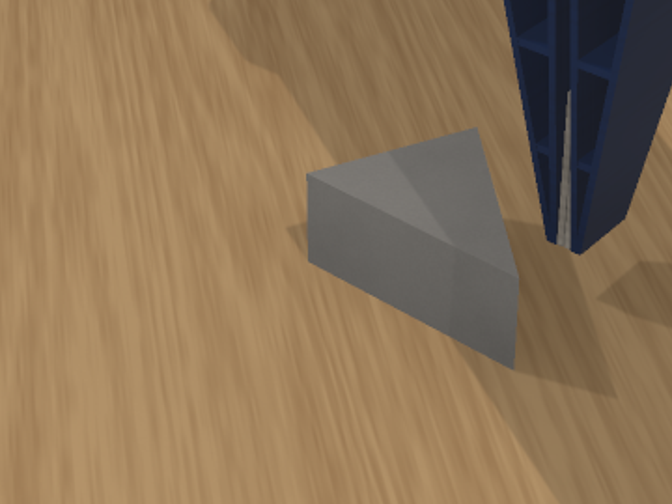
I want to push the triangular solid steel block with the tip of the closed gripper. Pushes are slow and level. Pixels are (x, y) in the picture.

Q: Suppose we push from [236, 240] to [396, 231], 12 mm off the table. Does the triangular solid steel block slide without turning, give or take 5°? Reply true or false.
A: false
